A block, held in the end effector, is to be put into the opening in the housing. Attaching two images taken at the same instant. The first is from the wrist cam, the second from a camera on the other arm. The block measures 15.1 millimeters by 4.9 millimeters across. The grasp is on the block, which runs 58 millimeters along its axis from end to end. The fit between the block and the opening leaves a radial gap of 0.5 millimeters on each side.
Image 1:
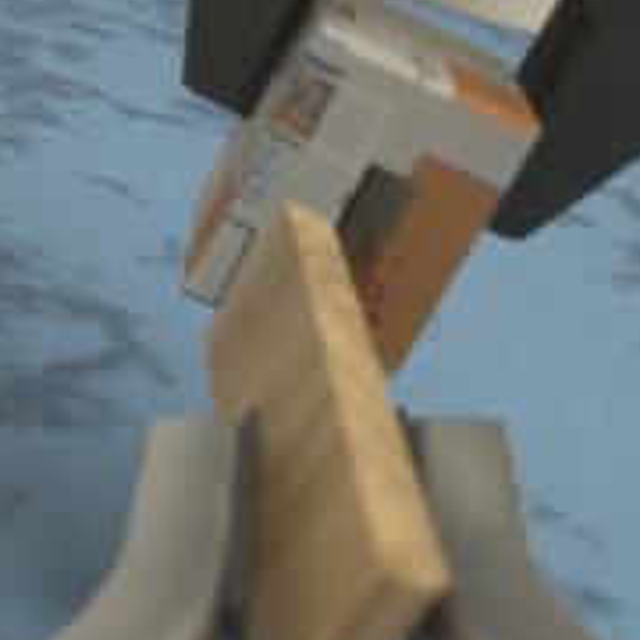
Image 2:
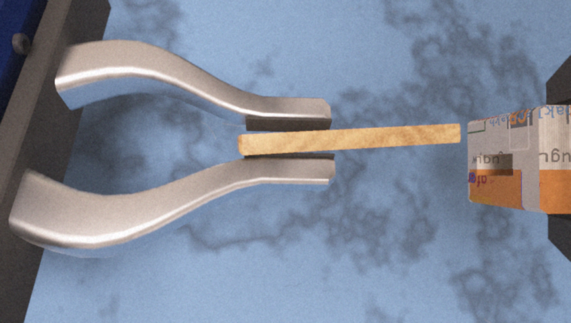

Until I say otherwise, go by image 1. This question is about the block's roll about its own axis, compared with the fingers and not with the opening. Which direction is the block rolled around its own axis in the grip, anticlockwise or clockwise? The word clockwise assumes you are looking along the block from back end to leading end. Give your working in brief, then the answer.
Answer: Across its leading end, its midline runs from (251, 267) to (283, 283)
Square in the fingers, that would run from (249, 276) to (285, 274)
So it's rolled about 32° clockwise
So: Clockwise

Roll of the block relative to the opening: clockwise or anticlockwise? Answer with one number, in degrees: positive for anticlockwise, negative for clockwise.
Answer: -5

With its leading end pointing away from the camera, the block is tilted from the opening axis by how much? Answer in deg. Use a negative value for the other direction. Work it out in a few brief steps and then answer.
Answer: If it were straight, the block would be seen about 25° from end-on
It's seen about 23° from end-on
Its back end leans 25 - 23 = 2° nearer to the camera, so its leading end points further from the camera
So: 2

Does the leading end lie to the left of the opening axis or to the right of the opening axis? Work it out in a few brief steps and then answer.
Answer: Leading end at (267, 275), opening at (359, 239)
Gap along the axis ≈ 12.3 mm
Pushed straight in, it lands at (268, 224)
Its miss has a component of 90.0 px to the left
Scale that way ≈ 9.79 px/mm
Offset = 90.0 / 9.79 = 9.2 mm
So: Left

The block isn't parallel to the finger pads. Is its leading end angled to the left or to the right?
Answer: Left

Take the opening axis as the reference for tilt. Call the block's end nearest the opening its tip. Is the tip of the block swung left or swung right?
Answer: It's swung left.

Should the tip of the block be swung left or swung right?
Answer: It should be swung right.

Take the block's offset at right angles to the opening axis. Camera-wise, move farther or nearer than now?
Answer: Farther

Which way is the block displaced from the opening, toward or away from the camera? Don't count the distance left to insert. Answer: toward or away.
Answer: toward
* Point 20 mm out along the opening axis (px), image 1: (370, 328)
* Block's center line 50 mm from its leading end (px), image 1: (328, 587)
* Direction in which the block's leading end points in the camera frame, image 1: [-0.11, -0.32, 0.94]
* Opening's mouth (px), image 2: (493, 165)
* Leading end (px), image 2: (446, 133)
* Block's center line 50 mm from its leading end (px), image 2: (268, 142)
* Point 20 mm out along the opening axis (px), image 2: (423, 165)
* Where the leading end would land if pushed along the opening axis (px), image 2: (487, 133)

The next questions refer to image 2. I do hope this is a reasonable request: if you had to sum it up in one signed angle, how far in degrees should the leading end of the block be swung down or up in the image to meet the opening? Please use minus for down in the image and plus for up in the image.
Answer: -3°

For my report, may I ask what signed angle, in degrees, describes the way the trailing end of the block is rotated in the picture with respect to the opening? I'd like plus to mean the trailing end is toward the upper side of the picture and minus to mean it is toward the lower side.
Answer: -3°

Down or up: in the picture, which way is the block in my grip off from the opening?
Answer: up
